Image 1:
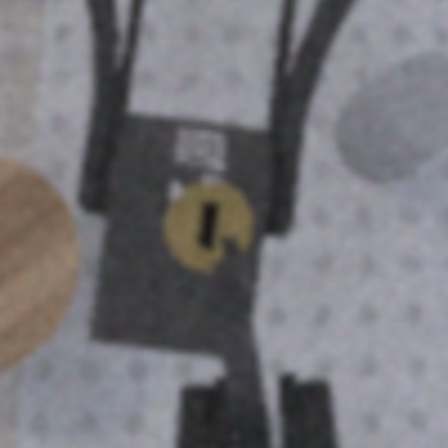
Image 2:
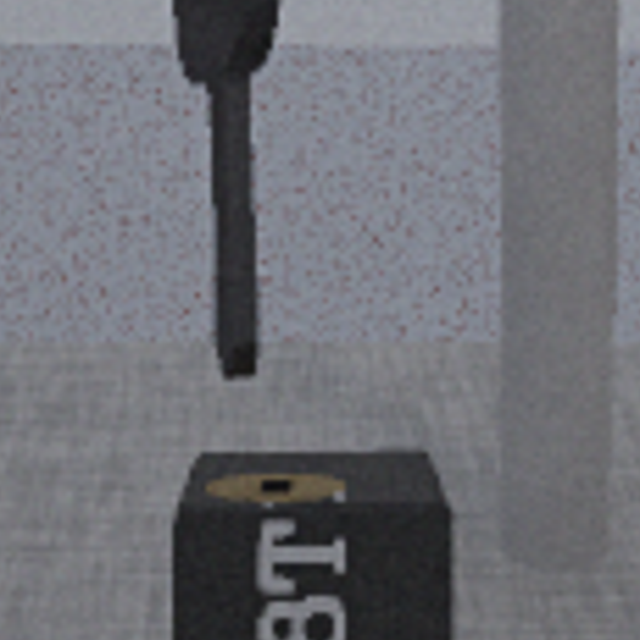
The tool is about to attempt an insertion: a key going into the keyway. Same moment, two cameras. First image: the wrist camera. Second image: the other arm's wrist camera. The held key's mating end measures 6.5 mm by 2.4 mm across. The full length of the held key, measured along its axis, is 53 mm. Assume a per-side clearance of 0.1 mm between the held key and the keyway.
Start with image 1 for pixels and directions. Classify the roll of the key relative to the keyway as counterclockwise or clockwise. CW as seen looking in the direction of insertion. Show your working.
Across its tip, its midline runs from (223,252) to (240,249)
Matched to the keyway, that would run from (223,249) to (240,251)
So it's rolled about 18° counterclockwise
Answer: Counterclockwise
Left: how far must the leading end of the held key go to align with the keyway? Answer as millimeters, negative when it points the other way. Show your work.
Tip at (231,250), keyway at (208,225)
Gap along the axis ≈ 9.3 mm
Pushed straight in, it lands at (231,230)
Its miss has a component of 22.9 px right
Scale that way ≈ 6.89 px/mm
Offset = 22.9 / 6.89 = 3.3 mm
Answer: +3.3
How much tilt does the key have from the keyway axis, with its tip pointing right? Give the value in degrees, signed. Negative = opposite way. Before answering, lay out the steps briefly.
Tip at (231,250)
30 mm back along its center line: (244,356)
If it were straight, that would be at (234,334)
The difference has a component of 10.0 px right
At about 8.59 px/mm, that's 10.0 / 8.59 = 1.2 mm
Its back end leans asin(1.2 / 30) = 2° that way, so its tip points left
Answer: -2
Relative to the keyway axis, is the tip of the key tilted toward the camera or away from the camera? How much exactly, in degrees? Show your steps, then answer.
Tip at (231,250)
30 mm back along its center line: (244,356)
If it were straight, that would be at (234,334)
The difference has a component of 22.2 px away from the camera
At about 9.03 px/mm, that's 22.2 / 9.03 = 2.5 mm
Its back end leans asin(2.5 / 30) = 5° that way, so its tip points toward the camera
Answer: Toward, 5°
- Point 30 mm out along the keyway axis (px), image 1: (206,300)
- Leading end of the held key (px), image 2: (238,378)
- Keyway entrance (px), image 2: (275,487)
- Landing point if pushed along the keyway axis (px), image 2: (237,487)
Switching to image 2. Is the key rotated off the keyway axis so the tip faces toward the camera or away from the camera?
Toward
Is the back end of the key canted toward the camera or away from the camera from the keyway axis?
Away
